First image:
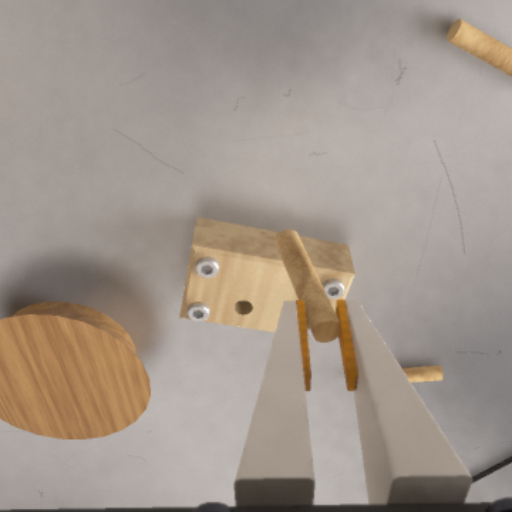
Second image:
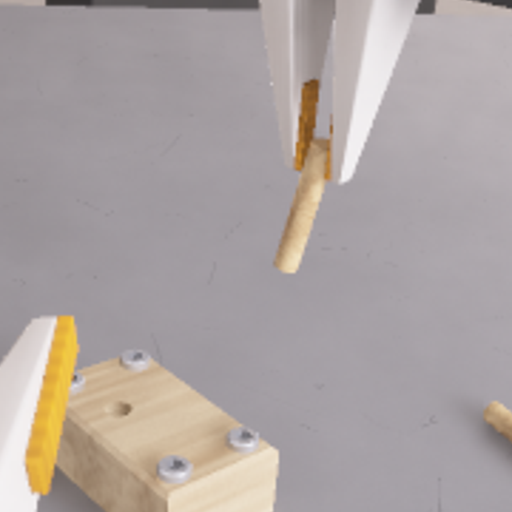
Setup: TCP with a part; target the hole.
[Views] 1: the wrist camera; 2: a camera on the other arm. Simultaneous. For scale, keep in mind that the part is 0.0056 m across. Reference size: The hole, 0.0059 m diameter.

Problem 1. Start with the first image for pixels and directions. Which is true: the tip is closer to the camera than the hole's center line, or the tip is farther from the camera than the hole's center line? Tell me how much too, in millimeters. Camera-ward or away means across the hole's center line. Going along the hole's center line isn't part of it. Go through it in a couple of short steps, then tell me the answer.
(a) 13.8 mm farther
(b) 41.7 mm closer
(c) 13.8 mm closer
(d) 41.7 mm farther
The first image: tip at (287, 239), hole at (243, 307)
The second image: tip at (285, 265), hole at (118, 408)
Let g be the gap along the axis, d the offset away from the first image's camera, and s the offset to the right in the first image
s ≈ 11.7 mm
In the first image it looks -16.0 mm out along the axis: 0.66 g + 0.75 d - 0.04 s = -16.0
In the second image it looks 32.8 mm out along the axis: 0.84 g - 0.41 d - 0.37 s = 32.8
Solving: g = 23.8 mm, d = -41.7 mm
So: b

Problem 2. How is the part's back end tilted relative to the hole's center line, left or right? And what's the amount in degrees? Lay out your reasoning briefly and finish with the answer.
Tip at (287, 239)
30 mm back along its center line: (324, 325)
If it were straight, that would be at (293, 328)
The difference has a component of 31.9 px right
At about 5.28 px/mm, that's 31.9 / 5.28 = 6.0 mm
Its back end leans asin(6.0 / 30) = 12° that way, so its tip points left
So: right, 12°

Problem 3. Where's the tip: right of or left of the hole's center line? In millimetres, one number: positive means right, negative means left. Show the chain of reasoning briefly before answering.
Tip at (287, 239), hole at (243, 307)
Gap along the axis ≈ 24.1 mm
Pushed straight in, it lands at (283, 189)
Its miss has a component of 40.4 px right
Scale that way ≈ 3.46 px/mm
Offset = 40.4 / 3.46 = 11.7 mm
So: 11.7
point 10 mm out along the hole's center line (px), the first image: (242, 329)
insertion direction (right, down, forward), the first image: [-0.01, -0.60, 0.80]
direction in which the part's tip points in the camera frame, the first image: [-0.22, -0.59, 0.78]
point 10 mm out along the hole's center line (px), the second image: (119, 368)
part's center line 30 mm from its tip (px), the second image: (322, 150)
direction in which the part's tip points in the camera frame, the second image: [-0.26, 0.82, 0.50]
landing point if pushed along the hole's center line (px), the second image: (275, 357)

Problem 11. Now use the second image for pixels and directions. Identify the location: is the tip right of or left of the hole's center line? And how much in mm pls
right, 34.4 mm

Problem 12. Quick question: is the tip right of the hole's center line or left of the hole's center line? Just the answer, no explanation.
right
